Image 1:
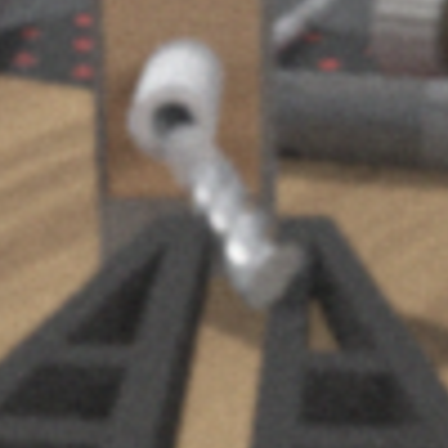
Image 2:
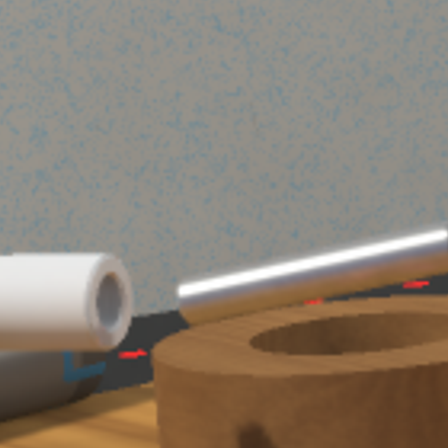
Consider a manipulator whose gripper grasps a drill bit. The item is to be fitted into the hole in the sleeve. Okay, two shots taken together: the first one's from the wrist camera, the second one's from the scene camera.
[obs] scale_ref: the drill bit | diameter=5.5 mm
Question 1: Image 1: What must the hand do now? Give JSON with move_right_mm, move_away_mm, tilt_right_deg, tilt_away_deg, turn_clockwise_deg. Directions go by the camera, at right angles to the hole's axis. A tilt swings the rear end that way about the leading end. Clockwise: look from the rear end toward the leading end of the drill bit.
{"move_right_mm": -2.4, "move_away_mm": 0.1, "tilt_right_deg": -6, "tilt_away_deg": 11, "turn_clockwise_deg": 0}
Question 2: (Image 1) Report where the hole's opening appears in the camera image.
(172, 124)
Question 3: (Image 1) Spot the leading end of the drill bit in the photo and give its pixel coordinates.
(186, 147)
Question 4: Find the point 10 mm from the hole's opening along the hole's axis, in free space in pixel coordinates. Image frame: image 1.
(166, 148)
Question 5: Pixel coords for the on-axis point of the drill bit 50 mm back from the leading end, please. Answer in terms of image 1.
(235, 221)
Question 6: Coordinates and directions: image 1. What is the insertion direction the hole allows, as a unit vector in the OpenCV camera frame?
[-0.06, -0.14, 0.99]
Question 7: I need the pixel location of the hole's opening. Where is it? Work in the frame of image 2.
(111, 302)
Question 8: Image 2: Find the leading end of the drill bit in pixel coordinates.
(185, 302)
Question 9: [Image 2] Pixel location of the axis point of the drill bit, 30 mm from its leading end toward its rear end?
(437, 248)
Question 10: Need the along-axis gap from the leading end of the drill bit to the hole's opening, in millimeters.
8 mm
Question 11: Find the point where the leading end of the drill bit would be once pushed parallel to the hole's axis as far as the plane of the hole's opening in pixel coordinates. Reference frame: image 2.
(121, 302)
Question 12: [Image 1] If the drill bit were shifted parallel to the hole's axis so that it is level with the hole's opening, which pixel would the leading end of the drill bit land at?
(191, 128)
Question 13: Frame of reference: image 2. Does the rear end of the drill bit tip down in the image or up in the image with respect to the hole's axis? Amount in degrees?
Up, 11 deg
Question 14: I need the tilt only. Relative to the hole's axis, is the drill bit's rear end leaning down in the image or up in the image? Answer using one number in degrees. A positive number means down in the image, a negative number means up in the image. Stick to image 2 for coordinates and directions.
-11
